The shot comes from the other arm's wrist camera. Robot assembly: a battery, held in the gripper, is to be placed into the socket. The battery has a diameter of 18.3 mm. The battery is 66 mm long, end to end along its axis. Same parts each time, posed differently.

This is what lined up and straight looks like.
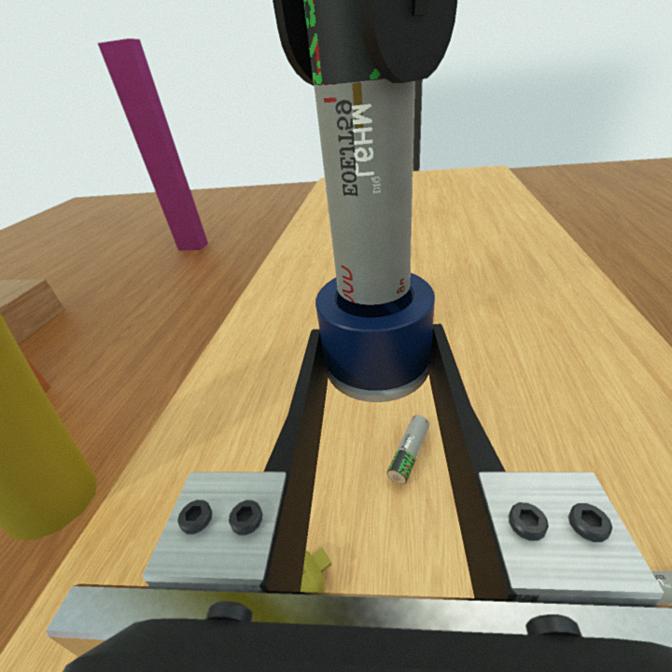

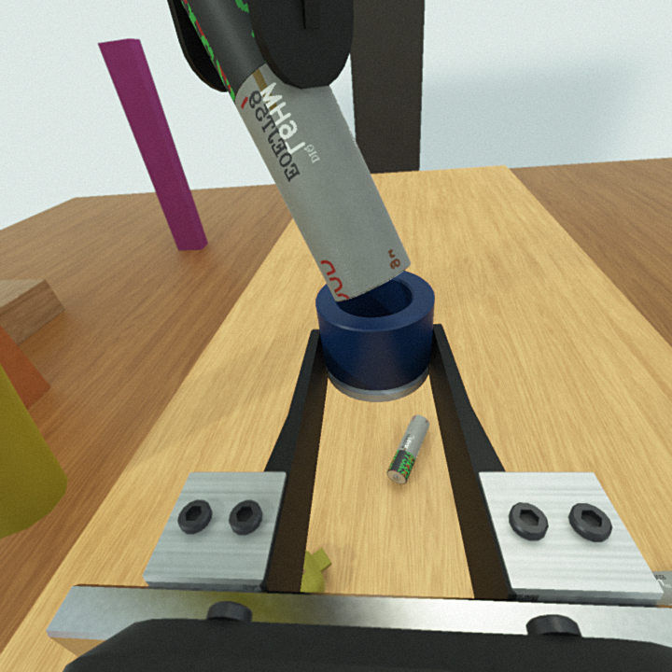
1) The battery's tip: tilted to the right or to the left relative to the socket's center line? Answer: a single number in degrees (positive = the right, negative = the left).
+23
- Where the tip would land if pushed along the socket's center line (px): (374, 317)
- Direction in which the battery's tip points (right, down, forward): [0.45, 0.87, 0.20]

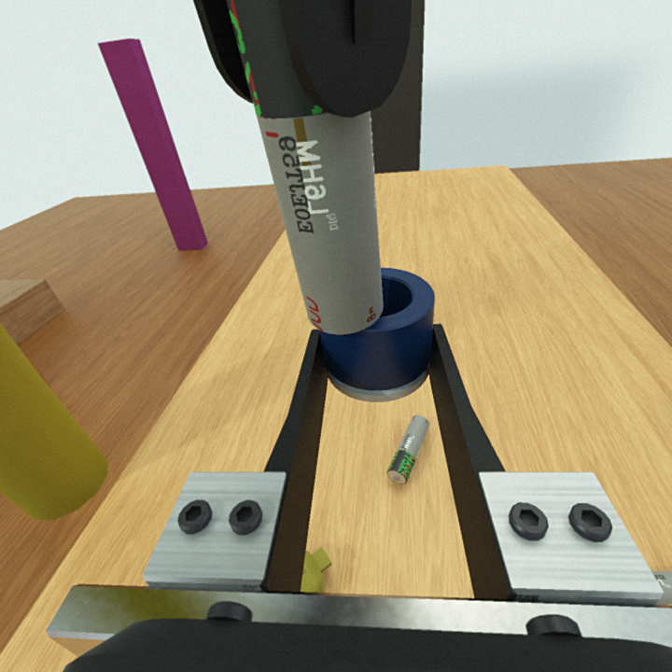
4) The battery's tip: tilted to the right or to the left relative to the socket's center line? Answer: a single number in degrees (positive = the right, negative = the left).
+2
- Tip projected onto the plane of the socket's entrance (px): (345, 312)
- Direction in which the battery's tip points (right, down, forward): [0.13, 0.72, 0.68]

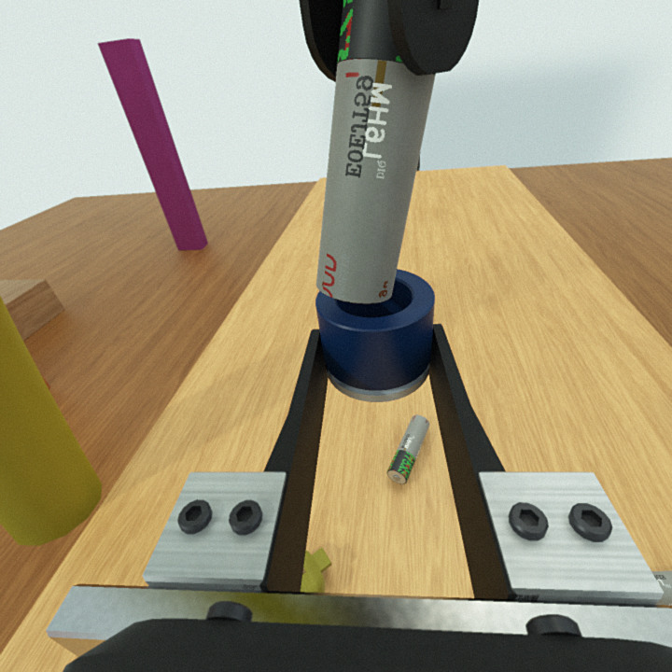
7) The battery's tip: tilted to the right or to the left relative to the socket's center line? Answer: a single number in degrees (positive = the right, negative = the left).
-12
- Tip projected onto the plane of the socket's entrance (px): (355, 306)
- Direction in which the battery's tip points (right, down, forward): [-0.12, 0.89, 0.45]

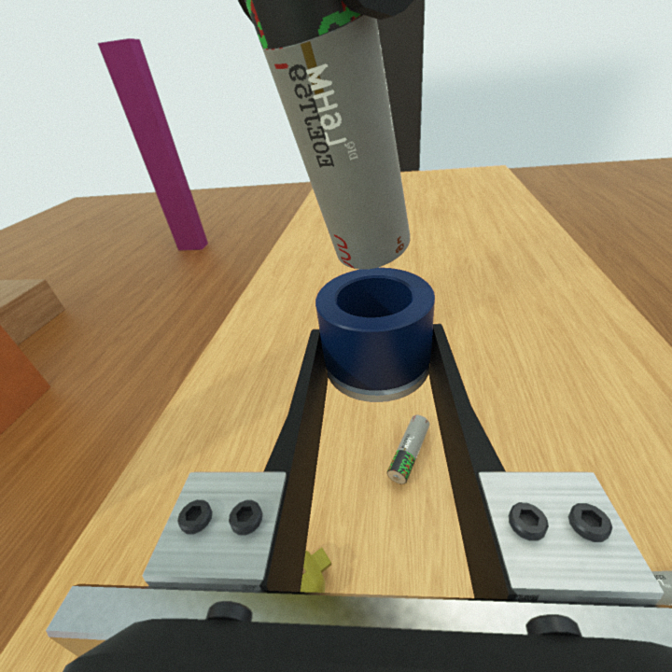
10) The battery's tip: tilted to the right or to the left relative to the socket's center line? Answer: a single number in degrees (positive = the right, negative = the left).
+10
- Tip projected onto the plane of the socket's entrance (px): (374, 288)
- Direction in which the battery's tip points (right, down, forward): [0.27, 0.61, 0.74]

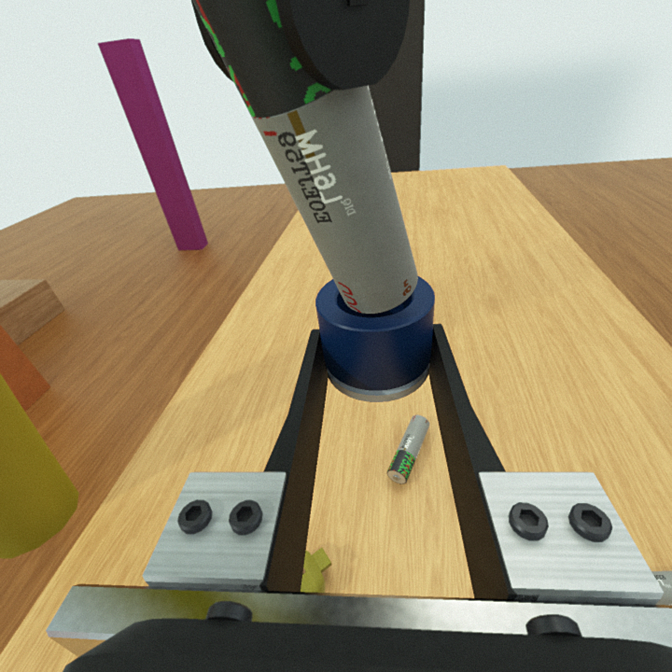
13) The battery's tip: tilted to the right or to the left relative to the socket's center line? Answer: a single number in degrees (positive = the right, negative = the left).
+14
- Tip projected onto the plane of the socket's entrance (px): (380, 304)
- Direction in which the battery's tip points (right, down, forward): [0.35, 0.60, 0.72]

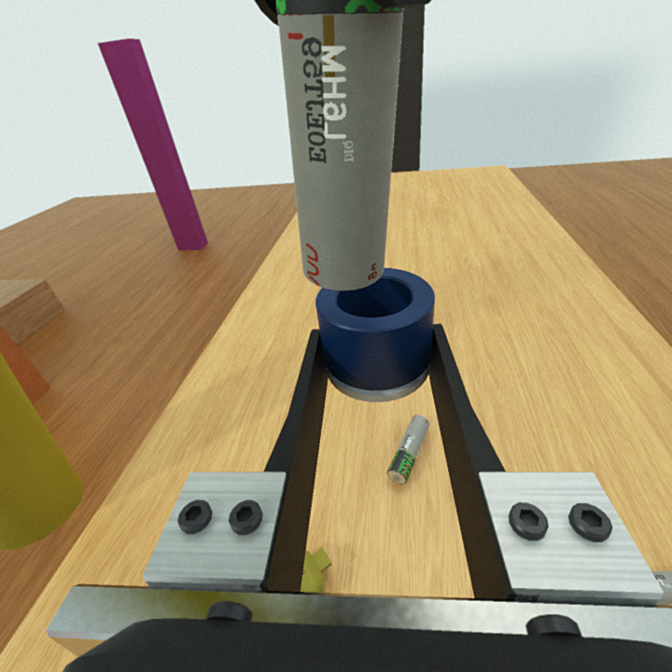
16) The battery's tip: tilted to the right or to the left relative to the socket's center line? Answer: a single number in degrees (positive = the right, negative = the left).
-5
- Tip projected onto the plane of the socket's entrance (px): (347, 310)
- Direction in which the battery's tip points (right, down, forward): [0.02, 0.74, 0.67]

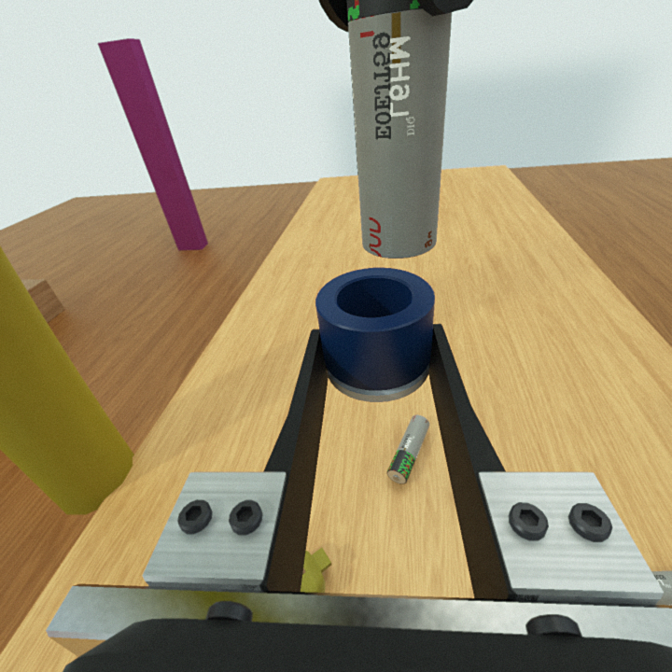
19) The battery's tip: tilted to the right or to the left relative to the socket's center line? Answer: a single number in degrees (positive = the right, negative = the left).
0
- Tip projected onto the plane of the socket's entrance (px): (398, 281)
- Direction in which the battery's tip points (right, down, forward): [0.10, 0.79, 0.60]
